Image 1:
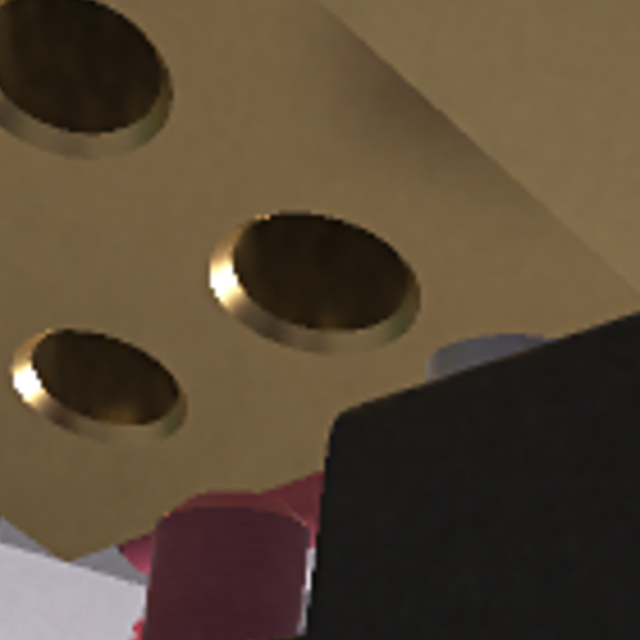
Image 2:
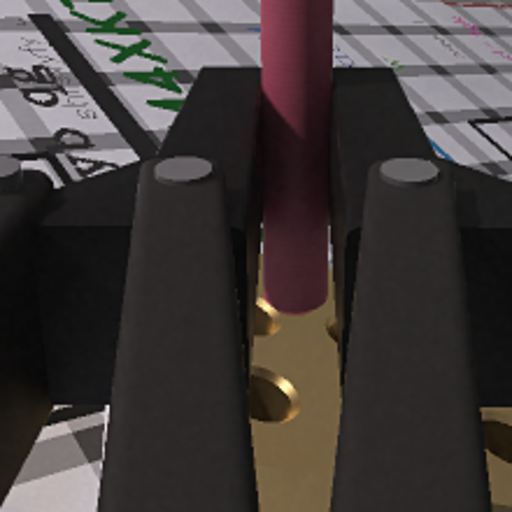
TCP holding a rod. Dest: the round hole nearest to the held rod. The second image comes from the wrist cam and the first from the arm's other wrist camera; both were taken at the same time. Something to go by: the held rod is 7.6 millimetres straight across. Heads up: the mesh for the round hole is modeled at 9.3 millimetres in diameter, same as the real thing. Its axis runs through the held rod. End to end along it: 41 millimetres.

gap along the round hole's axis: 14.2 mm
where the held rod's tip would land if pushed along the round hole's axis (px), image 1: (325,283)
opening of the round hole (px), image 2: (259,392)
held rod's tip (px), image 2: (295,304)
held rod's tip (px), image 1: (235,507)
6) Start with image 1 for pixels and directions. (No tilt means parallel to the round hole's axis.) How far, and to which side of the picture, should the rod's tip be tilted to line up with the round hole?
14° to the right
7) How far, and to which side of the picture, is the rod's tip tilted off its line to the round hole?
14° to the left
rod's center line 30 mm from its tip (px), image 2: (296,64)
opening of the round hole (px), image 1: (312,286)
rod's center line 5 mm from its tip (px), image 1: (223,603)
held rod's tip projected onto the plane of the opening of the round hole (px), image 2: (258,396)
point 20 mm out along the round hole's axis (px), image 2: (311,260)
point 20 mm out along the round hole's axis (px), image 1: (183,605)
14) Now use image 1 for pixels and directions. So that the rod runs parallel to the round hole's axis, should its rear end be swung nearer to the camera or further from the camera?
nearer
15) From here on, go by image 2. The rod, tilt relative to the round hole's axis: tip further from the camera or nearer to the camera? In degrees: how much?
further, 4 degrees
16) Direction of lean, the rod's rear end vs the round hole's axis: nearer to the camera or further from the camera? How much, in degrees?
nearer, 4 degrees
